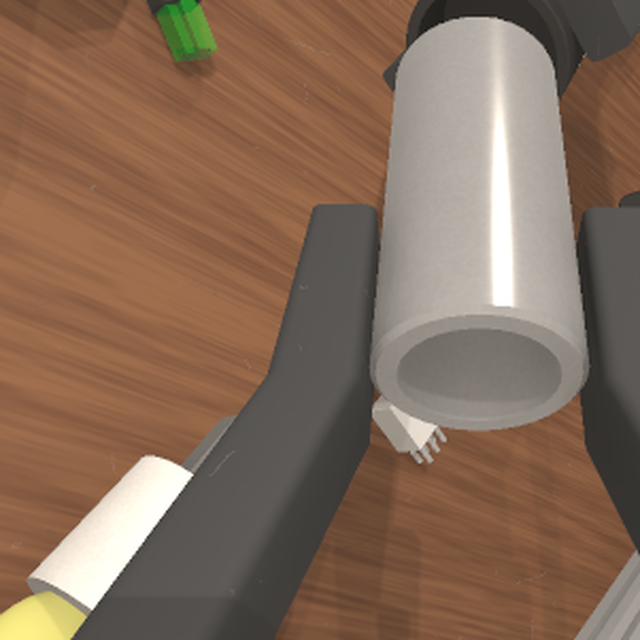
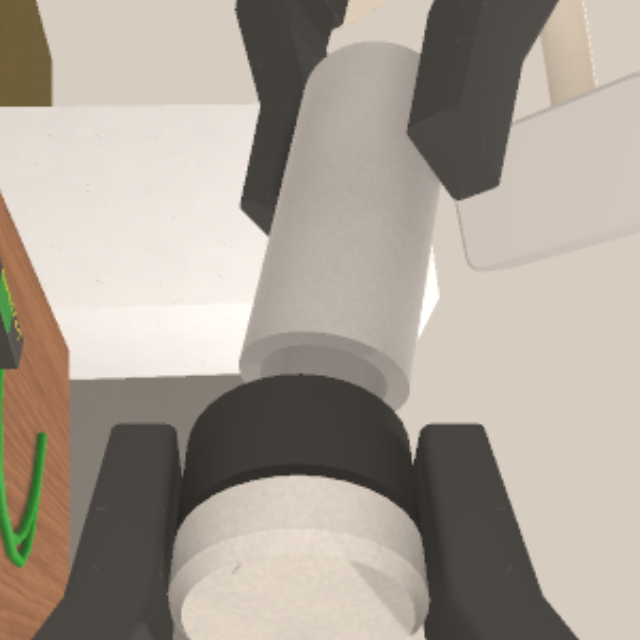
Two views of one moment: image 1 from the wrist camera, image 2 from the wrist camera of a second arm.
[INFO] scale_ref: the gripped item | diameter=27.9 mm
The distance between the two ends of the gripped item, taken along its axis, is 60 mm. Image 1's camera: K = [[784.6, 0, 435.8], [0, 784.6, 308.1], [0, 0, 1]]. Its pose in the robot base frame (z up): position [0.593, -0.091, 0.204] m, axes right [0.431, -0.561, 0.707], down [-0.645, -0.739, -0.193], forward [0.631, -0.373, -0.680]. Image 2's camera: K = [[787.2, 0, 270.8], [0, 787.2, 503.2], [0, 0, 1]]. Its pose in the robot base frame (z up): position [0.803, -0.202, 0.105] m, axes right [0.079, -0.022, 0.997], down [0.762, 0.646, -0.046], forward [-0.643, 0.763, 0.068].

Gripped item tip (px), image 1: x=475, y=89
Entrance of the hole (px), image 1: x=484, y=58
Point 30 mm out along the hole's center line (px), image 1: x=428, y=131
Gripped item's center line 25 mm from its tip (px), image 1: x=476, y=187
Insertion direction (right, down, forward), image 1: [0.36, -0.62, 0.70]
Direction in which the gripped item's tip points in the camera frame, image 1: [0.02, -0.78, 0.62]
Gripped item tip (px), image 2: x=323, y=381
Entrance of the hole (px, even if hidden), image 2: x=298, y=457
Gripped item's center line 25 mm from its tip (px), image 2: x=347, y=256
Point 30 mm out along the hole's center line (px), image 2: x=298, y=332
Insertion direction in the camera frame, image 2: [-0.02, 0.76, -0.65]
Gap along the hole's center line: 16.5 mm
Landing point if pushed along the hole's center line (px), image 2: x=325, y=455
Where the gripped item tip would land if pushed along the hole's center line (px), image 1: x=503, y=52
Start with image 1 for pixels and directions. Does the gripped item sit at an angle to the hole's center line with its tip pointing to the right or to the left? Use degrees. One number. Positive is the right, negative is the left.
-19.2
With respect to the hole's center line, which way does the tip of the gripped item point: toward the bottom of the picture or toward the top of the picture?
Up
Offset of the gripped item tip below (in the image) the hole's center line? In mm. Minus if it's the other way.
-1.8
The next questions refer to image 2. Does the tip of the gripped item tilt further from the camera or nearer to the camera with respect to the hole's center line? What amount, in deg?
19.0 deg further
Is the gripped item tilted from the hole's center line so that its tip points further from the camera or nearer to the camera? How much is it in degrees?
19.0 deg further
